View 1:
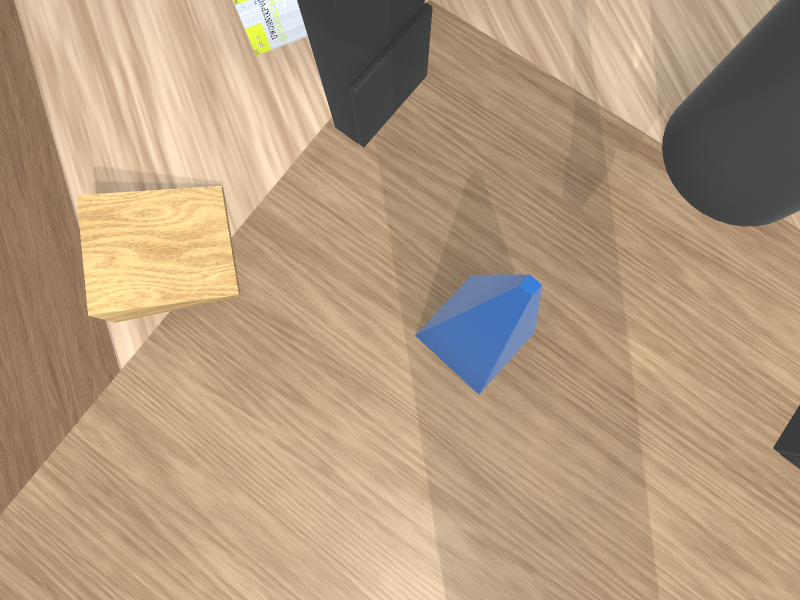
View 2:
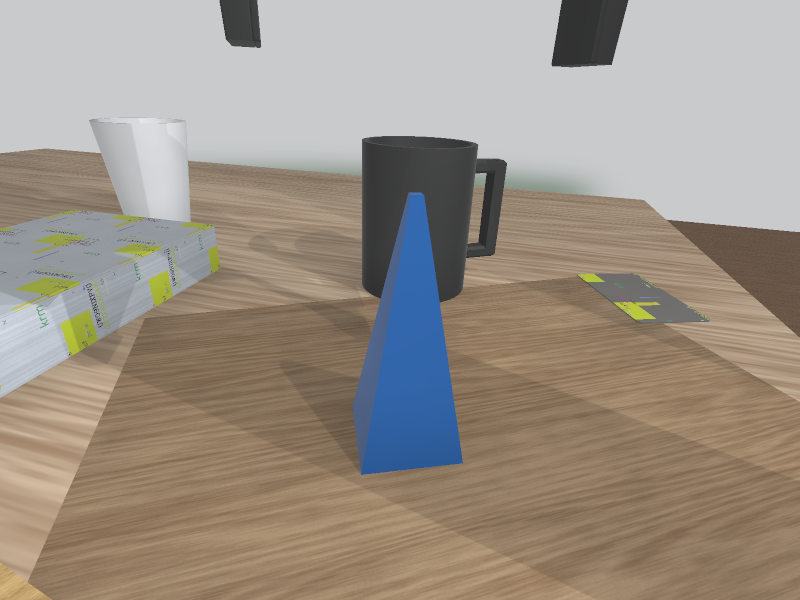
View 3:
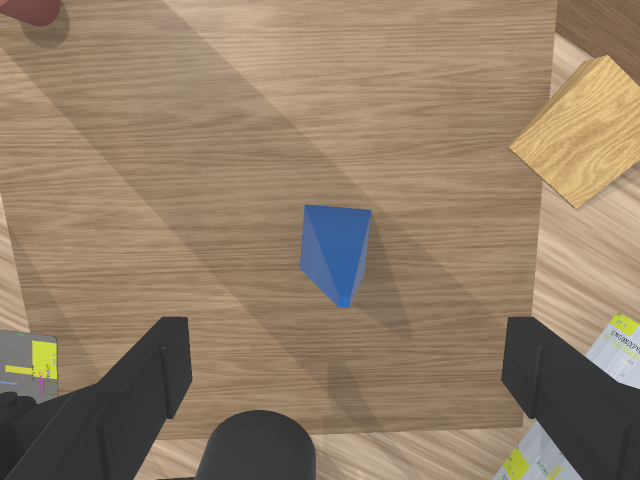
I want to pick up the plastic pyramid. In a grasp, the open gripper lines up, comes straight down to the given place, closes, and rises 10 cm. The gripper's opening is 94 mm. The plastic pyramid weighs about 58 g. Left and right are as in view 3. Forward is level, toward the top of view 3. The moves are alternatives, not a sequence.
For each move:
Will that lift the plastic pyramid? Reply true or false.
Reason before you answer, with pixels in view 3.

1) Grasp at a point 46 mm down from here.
Open fingertips: (223, 294) and (457, 293)
Their height above the table: 97 mm
Way in: clear.
The fingers overlap it by 6 mm from their tips.
Width at the pads: 6 mm
Once gripped, the pads press on it about 10° from head-on.
Weight: about 58 g
Center of mass: (336, 252), 0 mm horizontally from the middle of where it's gripped
The pads can hold that.
Answer: true

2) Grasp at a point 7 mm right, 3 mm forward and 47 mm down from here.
Open fingertips: (240, 286) and (473, 286)
Their height above the table: 96 mm
Way in: clear.
The fingers overlap it by 7 mm from their tips.
Width at the pads: 7 mm
Once gripped, the pads press on it about 10° from head-on.
Weight: about 58 g
Center of mass: (336, 252), 0 mm horizontally from the middle of where it's gripped
The pads can hold that.
Answer: true

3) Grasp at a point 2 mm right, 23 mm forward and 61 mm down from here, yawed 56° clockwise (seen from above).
Open fingertips: (279, 134) and (400, 315)
Their height above the table: 82 mm
Way in: clear.
The fingers overlap it by 18 mm from their tips.
They only catch its edge, so the first finger pushes it aside.
Answer: false

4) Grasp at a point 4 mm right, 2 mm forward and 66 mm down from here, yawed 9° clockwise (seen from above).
Open fingertips: (241, 259) and (449, 290)
Their height above the table: 78 mm
Way in: clear.
The fingers overlap it by 25 mm from their tips.
Width at the pads: 13 mm
Once gripped, the pads press on it about 10° from head-on.
Weight: about 58 g
Center of mass: (336, 252), 0 mm horizontally from the middle of where it's gripped
The pads can hold that.
Answer: true

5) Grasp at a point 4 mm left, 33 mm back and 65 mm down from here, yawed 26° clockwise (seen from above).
Open fingertips: (236, 305) and (419, 385)
Their height above the table: 78 mm
Way in: clear.
Between the pads: nothing. They close 12 mm to the side of it.
Answer: false
